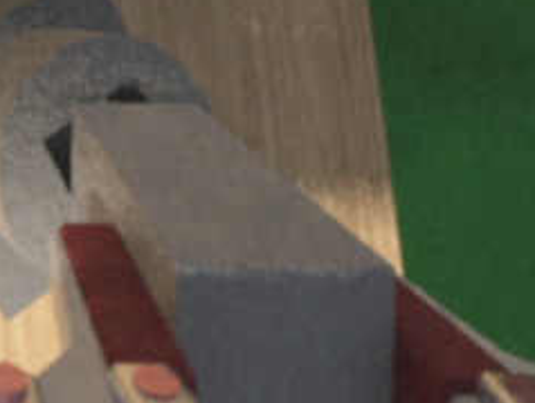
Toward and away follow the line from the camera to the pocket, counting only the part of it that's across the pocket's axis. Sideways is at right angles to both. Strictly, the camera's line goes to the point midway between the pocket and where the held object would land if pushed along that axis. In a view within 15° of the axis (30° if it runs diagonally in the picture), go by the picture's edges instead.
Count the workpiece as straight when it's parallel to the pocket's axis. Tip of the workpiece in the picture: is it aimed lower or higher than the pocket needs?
higher
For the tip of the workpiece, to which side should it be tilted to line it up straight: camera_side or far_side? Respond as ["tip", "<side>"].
["tip", "camera_side"]
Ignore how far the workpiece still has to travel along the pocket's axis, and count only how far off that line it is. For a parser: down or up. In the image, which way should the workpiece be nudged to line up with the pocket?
down
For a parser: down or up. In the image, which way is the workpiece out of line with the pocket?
up
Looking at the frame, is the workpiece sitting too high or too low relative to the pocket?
Too high
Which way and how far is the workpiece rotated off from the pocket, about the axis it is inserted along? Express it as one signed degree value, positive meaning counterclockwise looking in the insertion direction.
-28°
